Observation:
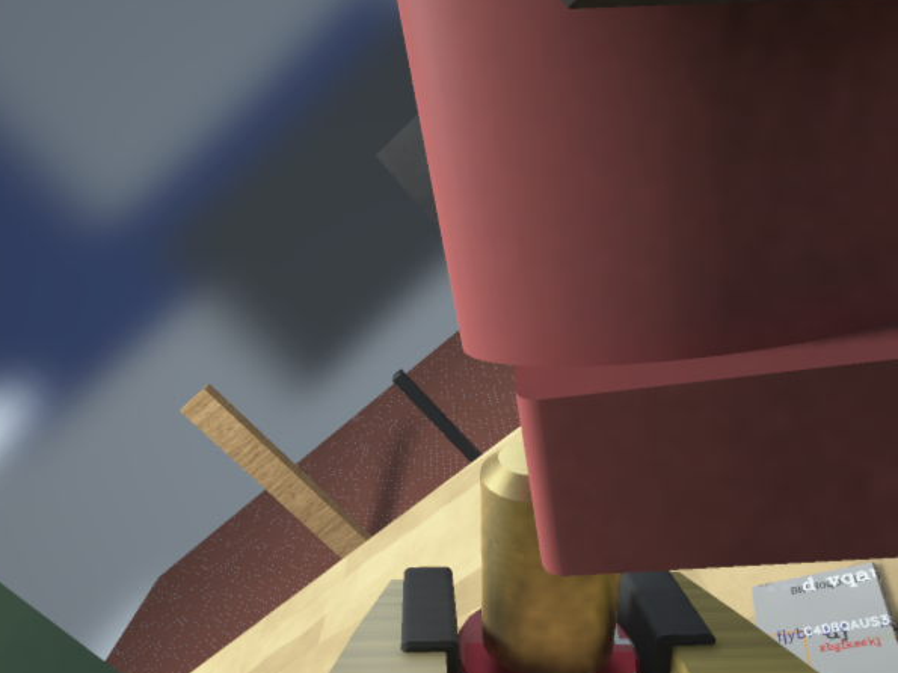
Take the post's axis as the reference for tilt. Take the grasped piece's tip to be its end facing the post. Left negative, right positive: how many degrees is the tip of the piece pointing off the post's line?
8°

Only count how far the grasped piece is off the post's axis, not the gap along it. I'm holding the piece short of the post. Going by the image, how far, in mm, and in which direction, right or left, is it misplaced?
13 mm, right

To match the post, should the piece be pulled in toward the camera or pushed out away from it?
Pushed out

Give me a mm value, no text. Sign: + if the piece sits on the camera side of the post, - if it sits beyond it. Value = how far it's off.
7

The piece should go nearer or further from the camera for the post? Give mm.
Further, 7 mm.
